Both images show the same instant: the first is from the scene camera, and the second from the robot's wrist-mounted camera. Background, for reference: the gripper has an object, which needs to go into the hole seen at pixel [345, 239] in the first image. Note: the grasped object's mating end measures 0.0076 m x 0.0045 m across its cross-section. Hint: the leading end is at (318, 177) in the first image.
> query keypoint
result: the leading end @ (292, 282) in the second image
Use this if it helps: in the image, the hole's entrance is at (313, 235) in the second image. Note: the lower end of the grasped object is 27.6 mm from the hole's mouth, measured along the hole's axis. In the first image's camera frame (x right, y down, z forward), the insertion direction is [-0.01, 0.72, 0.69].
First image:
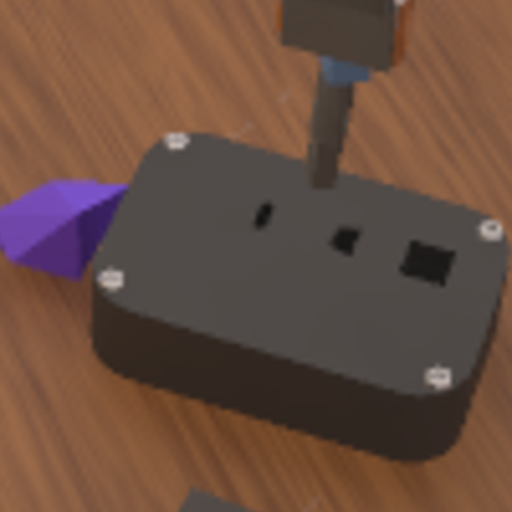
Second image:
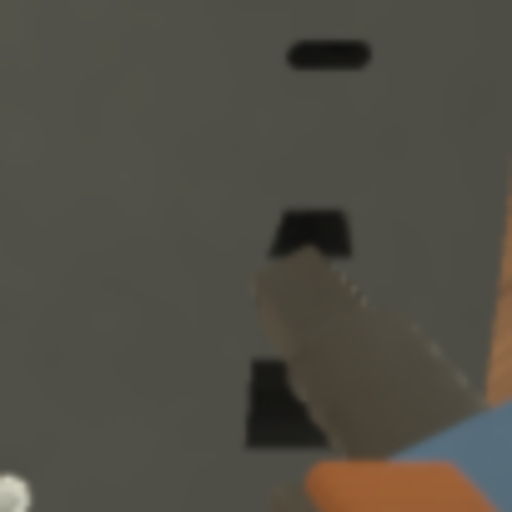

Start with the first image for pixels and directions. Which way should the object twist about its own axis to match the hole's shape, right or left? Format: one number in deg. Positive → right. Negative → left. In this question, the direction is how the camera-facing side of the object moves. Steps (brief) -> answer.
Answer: Across its leading end, its midline runs from (306, 178) to (329, 176)
Matched to the hole, that would run from (307, 173) to (329, 180)
So it's rolled about 31° right
Final answer: -31

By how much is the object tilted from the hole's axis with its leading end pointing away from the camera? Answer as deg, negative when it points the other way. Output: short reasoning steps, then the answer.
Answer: If it were straight, the object would be seen about 42° from end-on
It's seen about 42° from end-on
Its tail end leans 42 - 42 = 0°
Final answer: 0

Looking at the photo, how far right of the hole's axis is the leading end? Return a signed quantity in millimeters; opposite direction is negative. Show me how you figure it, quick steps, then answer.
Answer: Leading end at (318, 177), hole at (345, 239)
Gap along the axis ≈ 27.6 mm
Pushed straight in, it lands at (307, 269)
Its miss has a component of 33.7 px left
Scale that way ≈ 4.97 px/mm
Offset = 33.7 / 4.97 = 6.8 mm
Final answer: -6.8

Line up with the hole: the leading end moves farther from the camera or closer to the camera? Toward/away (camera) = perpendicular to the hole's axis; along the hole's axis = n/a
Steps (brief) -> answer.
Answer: The first image: leading end at (318, 177), hole at (345, 239)
The second image: leading end at (292, 282), hole at (313, 235)
Let g be the gap along the axis, d the offset away from the first image's camera, and s the offset to the right in the first image
s ≈ -6.8 mm
In the first image it looks 11.2 mm out along the axis: 0.66 g + 0.75 d + 0.01 s = 11.2
In the second image it looks 3.7 mm across the axis (down is positive): -0.82 d + 0.57 s = 3.7
Solving: g = 27.6 mm, d = -9.2 mm
Final answer: farther

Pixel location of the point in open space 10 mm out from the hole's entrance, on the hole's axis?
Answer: (349, 206)

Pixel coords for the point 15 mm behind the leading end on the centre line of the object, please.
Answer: (328, 125)

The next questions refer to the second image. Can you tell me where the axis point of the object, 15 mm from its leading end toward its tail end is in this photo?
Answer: (357, 362)

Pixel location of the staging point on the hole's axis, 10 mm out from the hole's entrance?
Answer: (348, 268)

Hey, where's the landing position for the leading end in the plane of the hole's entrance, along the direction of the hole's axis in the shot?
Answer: (205, 187)

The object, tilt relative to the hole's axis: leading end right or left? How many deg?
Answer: 0°
